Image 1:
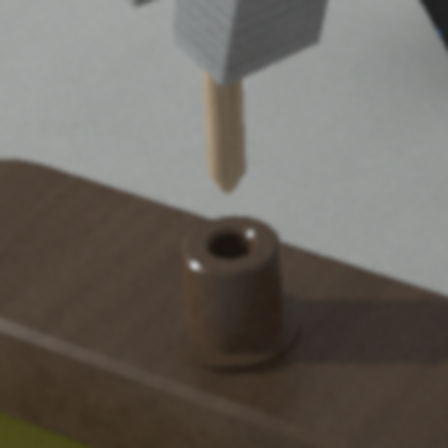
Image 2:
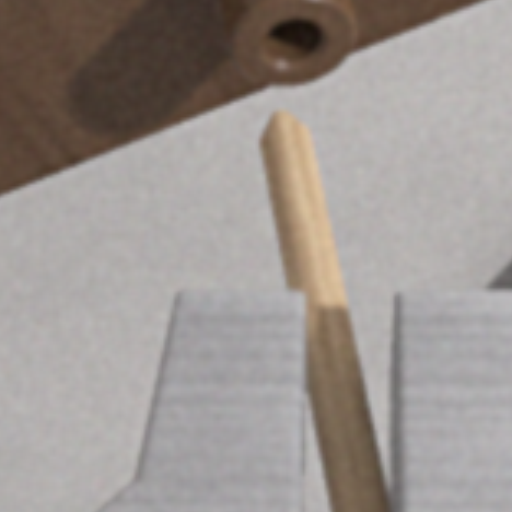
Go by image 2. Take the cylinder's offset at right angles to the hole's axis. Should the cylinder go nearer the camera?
No
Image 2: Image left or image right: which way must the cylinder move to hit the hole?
Image right
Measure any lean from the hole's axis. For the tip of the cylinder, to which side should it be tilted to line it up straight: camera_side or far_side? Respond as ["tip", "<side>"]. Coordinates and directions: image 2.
["tip", "far_side"]
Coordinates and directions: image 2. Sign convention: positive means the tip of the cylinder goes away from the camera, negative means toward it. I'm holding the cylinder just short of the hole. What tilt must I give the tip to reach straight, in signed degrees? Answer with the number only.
2
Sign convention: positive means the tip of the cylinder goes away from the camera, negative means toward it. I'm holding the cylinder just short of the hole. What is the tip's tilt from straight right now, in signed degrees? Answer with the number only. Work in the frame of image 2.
-2
